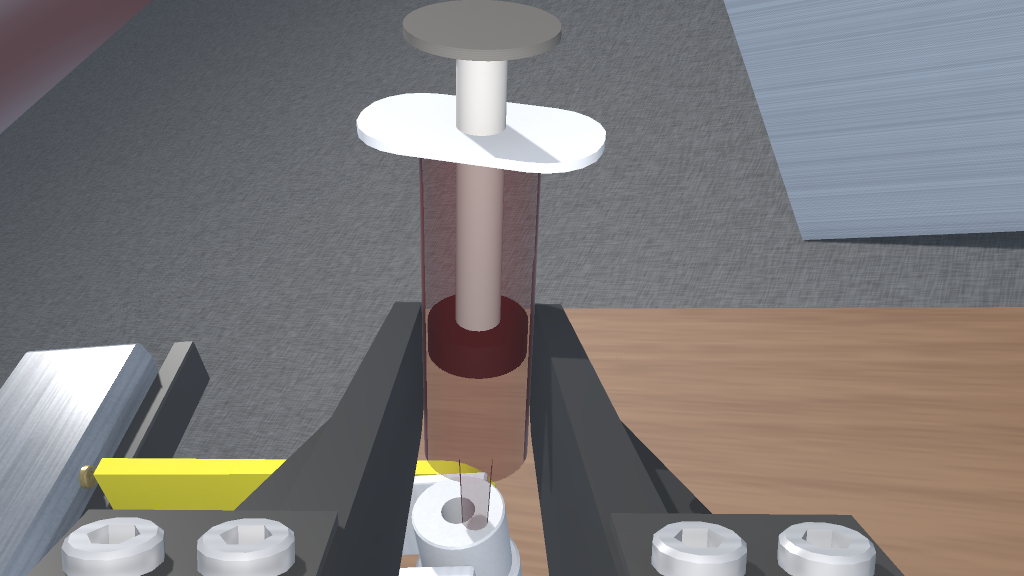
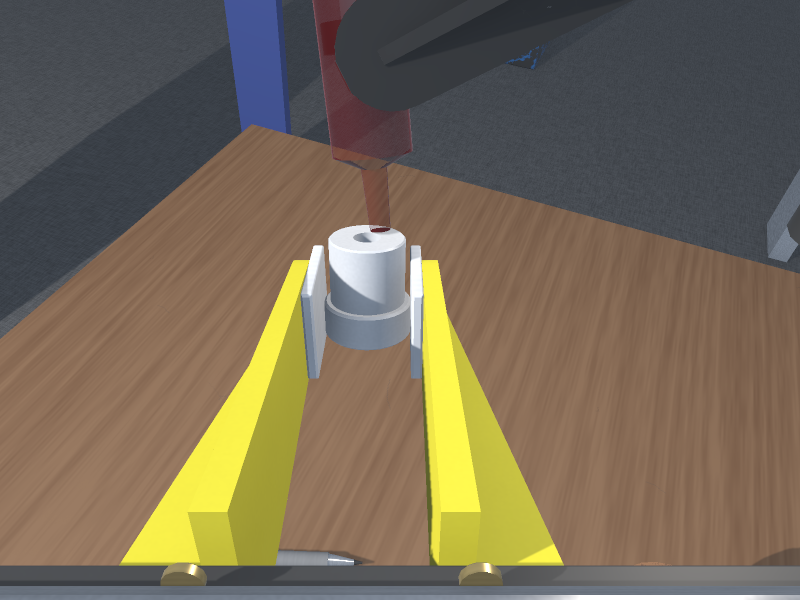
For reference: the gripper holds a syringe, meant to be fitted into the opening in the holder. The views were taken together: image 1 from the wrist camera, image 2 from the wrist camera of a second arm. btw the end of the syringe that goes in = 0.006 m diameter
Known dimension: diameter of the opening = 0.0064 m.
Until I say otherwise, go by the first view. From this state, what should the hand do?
Swing the syringe's tail end 8° left and 4° toward the camera, pivoting on its tip. Shift the syringe 2.7 mm left and 3.7 mm away from the camera. Then guide it straight in.

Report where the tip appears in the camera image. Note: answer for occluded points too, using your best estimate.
(475, 520)

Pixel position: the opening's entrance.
(458, 510)

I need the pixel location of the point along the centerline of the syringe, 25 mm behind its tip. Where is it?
(476, 414)

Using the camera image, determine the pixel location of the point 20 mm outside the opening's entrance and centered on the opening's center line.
(444, 434)

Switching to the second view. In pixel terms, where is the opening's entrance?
(367, 237)

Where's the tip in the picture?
(380, 230)

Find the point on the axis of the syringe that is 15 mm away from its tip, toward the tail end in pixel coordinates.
(373, 164)

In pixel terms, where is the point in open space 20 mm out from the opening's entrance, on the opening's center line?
(366, 149)

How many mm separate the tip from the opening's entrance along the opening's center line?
0.5 mm

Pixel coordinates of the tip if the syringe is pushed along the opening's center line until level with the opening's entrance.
(380, 232)

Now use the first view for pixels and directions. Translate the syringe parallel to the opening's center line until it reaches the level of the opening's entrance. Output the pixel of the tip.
(475, 522)

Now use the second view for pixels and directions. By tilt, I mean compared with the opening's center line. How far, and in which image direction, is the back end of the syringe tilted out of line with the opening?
6° to the left
